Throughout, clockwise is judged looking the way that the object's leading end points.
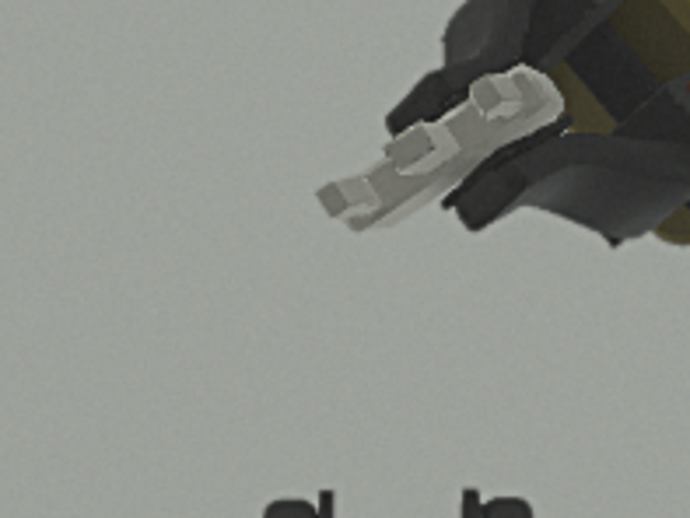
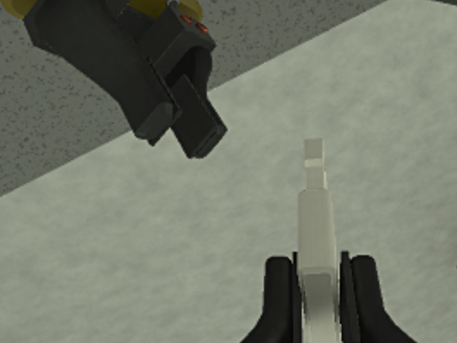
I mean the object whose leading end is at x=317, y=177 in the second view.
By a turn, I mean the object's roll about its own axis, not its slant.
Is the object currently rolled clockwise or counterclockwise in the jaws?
Counterclockwise
